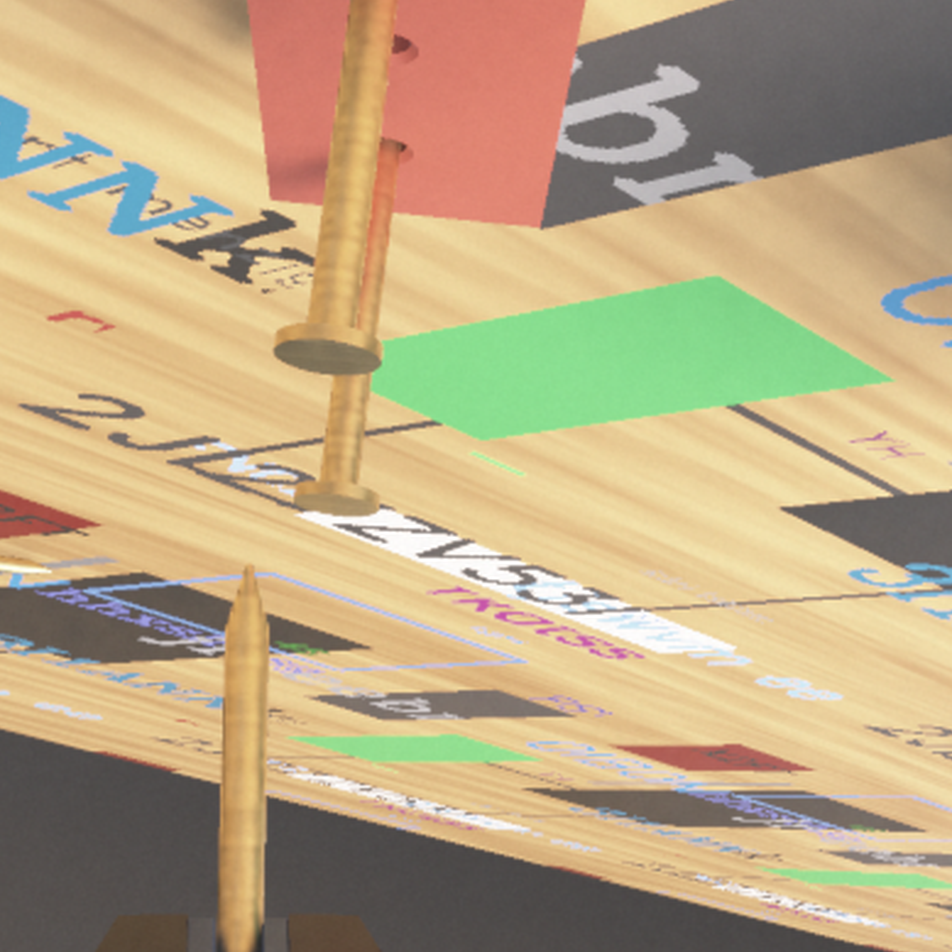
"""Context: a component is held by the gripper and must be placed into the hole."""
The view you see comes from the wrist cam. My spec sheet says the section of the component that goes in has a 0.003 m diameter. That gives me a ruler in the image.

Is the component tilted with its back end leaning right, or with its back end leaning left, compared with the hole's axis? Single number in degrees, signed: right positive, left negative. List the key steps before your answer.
Tip at (249, 565)
20 mm back along its center line: (241, 862)
If it were straight, that would be at (208, 860)
The difference has a component of 32.8 px right
At about 15.3 px/mm, that's 32.8 / 15.3 = 2.1 mm
Its back end leans asin(2.1 / 20) = 6° that way, so its tip points left
=> 6

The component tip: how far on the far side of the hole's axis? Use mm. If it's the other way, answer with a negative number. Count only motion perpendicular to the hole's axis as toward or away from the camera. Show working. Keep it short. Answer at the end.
Tip at (249, 565), hole at (382, 49)
Gap along the axis ≈ 38.2 mm
Pushed straight in, it lands at (319, 48)
Its miss has a component of 7.2 px to the far side
Scale that way ≈ 6.44 px/mm
Offset = 7.2 / 6.44 = 1.1 mm
=> 1.1

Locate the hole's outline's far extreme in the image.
(380, 61)

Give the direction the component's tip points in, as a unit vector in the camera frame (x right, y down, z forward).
[0.03, -0.97, 0.25]

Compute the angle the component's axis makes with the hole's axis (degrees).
6 deg
